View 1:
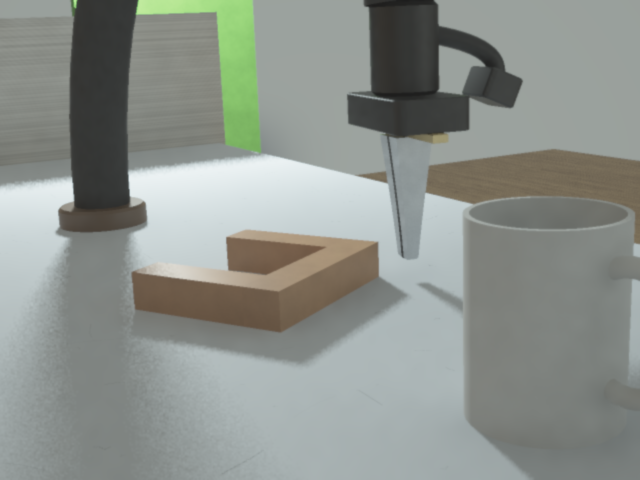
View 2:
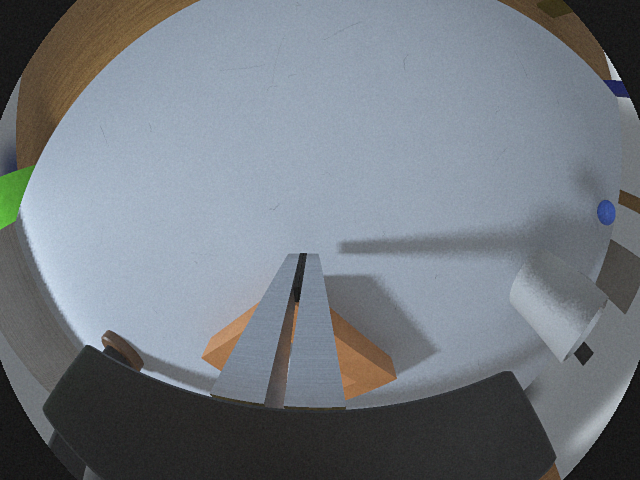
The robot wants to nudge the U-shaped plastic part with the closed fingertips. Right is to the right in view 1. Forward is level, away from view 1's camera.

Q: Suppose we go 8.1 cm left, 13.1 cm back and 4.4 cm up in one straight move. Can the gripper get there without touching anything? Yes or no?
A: Yes
